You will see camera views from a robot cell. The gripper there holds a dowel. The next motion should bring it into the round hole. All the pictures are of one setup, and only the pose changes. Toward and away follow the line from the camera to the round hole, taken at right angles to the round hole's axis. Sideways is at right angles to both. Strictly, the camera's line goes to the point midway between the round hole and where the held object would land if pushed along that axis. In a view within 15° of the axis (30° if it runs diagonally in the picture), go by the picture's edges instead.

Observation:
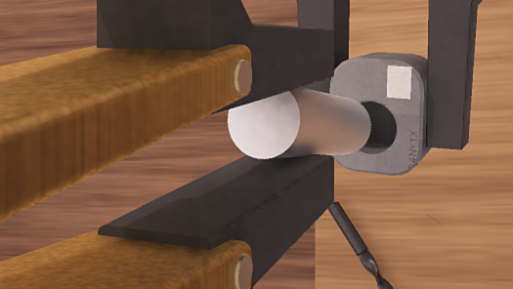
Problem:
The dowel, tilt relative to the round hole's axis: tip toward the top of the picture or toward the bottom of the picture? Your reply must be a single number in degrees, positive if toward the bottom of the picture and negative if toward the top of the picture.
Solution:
8
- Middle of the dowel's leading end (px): x=343, y=125

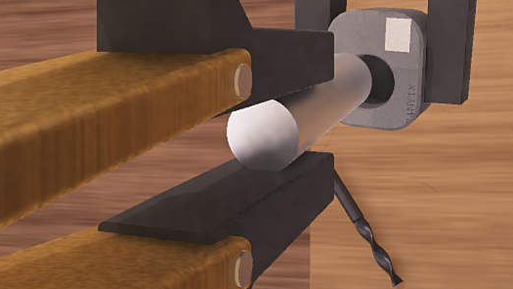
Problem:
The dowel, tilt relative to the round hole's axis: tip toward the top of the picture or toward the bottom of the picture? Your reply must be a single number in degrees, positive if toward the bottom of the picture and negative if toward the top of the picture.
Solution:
-3
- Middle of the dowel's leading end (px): x=344, y=80

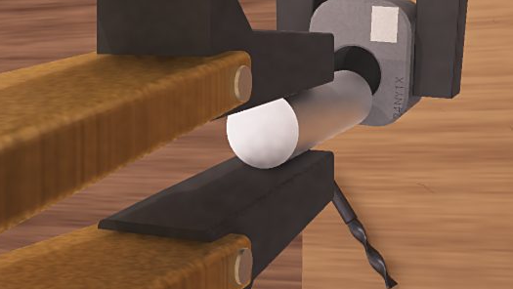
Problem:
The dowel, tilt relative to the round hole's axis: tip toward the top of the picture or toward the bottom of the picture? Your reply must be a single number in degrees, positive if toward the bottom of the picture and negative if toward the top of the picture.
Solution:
2
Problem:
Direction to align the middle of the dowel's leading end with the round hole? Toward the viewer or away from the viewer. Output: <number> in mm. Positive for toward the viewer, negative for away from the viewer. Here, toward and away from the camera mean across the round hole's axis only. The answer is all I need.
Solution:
2
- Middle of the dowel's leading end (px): x=345, y=98

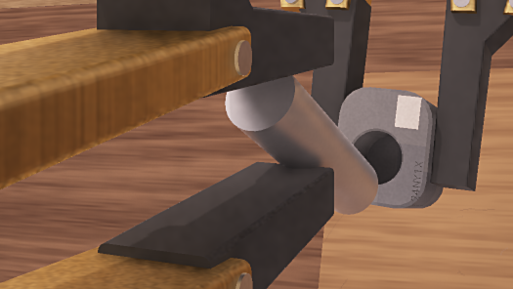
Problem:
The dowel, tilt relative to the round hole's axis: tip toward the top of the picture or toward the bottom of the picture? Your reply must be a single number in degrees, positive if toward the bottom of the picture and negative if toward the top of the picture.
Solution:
15
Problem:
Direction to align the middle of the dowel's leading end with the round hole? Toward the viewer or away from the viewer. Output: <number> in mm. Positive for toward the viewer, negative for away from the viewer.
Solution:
-2
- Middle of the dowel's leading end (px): x=350, y=185

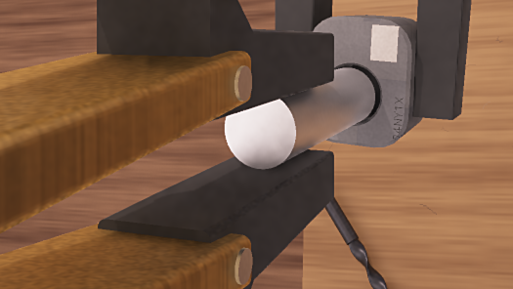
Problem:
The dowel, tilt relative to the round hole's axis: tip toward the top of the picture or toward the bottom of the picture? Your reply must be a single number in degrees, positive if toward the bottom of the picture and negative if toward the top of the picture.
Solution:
0
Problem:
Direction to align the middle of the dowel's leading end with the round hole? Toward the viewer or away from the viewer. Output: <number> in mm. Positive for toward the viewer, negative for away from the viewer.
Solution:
0
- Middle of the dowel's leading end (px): x=347, y=95

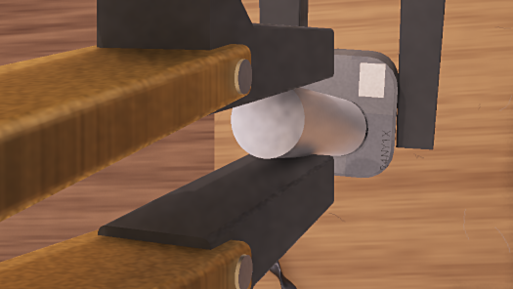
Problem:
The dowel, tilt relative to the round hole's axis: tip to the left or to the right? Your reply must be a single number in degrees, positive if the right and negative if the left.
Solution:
9
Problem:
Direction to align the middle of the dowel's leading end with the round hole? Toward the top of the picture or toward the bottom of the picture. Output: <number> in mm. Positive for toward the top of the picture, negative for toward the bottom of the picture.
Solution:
-2
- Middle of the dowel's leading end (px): x=338, y=126

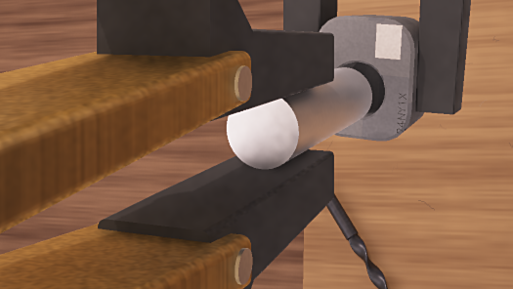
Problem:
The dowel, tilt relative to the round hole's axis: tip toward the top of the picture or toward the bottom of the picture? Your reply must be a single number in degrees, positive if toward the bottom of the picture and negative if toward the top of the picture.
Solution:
0
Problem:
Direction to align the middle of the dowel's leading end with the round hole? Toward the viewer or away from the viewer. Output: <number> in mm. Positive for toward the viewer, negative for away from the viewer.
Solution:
0
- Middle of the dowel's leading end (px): x=344, y=95

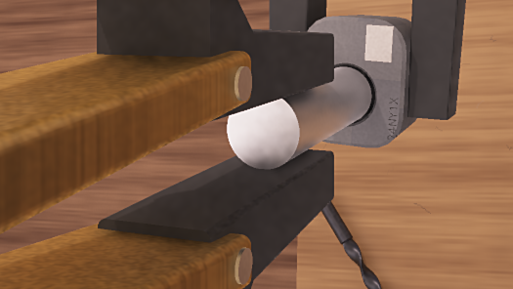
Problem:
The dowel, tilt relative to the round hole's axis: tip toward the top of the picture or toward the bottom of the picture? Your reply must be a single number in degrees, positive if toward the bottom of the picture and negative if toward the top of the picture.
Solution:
0
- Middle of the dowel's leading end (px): x=344, y=94
